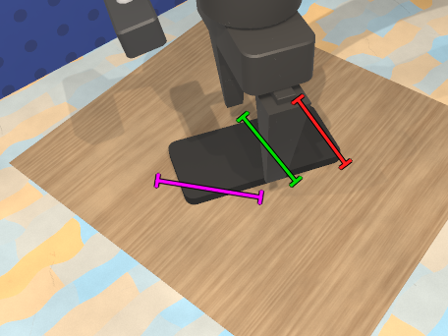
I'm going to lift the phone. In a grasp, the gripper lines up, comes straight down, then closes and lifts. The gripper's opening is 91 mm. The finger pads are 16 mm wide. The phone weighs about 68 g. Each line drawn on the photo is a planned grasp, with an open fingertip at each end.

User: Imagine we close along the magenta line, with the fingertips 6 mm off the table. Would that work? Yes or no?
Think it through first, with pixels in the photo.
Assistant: Open fingertips: [157, 180] and [260, 197]
Way in: clear.
The fingers overlap it by 3 mm from their tips.
They meet a corner or a slope.
That's too steep for friction to hold.
Answer: No
